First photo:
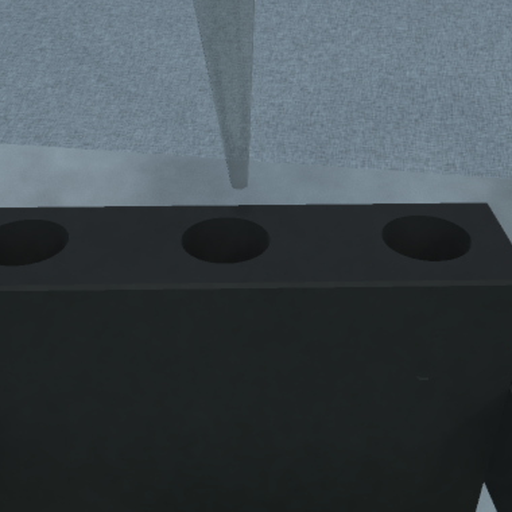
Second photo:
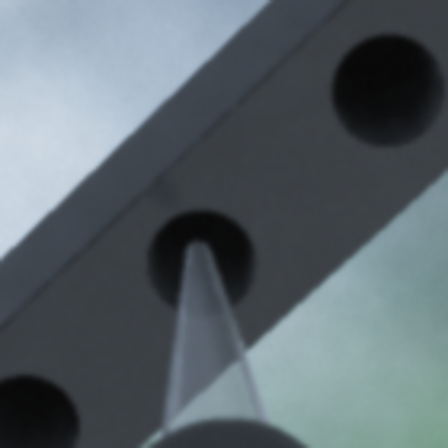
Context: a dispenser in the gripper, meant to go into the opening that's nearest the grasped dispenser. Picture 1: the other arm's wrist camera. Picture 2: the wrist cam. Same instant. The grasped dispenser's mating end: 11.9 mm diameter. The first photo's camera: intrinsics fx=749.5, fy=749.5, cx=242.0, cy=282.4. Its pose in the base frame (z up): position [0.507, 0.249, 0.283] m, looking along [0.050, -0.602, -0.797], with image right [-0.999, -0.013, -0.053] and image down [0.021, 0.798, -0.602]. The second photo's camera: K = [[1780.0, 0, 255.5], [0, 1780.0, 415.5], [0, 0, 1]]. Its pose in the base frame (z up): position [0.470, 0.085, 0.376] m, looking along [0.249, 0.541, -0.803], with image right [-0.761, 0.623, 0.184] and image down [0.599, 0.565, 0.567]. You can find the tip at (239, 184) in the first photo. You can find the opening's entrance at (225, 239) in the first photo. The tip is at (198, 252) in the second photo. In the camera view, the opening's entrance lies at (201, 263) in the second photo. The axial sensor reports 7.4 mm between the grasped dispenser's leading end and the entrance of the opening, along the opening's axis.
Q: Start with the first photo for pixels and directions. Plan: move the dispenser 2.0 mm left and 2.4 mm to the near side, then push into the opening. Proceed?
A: Not yet. Tilt the dispenser's tail end 4° right and 9° to the far side, pivoting on its tip. Then make that move, and guide it straight in.
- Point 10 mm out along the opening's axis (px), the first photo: (224, 174)
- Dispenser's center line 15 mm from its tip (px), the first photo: (231, 85)
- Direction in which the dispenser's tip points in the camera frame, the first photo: [0.07, 0.72, 0.69]
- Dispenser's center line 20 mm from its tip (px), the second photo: (206, 333)
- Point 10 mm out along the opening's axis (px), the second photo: (200, 286)
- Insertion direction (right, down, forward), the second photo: [-0.01, -0.33, 0.94]
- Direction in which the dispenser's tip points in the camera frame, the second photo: [-0.07, -0.48, 0.88]
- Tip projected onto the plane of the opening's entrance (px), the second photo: (199, 236)
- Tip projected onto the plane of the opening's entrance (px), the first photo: (239, 230)
